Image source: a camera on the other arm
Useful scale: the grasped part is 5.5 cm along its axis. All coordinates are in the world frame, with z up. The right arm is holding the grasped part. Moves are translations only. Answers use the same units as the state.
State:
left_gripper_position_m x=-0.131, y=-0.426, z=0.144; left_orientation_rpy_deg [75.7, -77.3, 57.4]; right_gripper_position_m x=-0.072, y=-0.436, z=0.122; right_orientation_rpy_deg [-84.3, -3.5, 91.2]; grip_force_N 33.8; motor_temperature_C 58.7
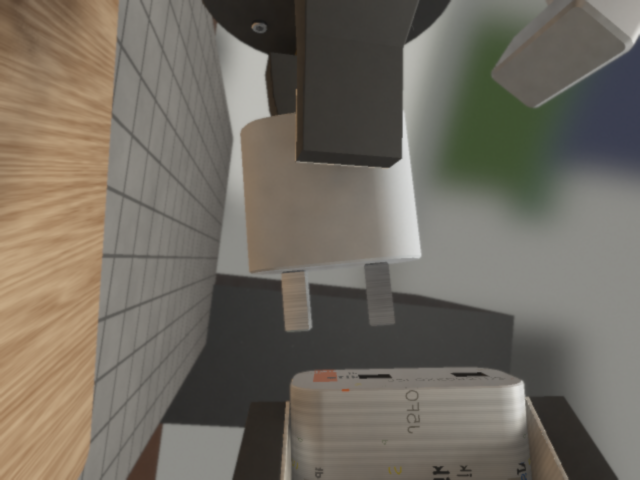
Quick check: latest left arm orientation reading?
[75.7, -77.3, 57.4]
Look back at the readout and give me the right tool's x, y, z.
x=-0.072, y=-0.436, z=0.122
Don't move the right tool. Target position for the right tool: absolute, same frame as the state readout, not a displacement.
x=-0.072, y=-0.436, z=0.122
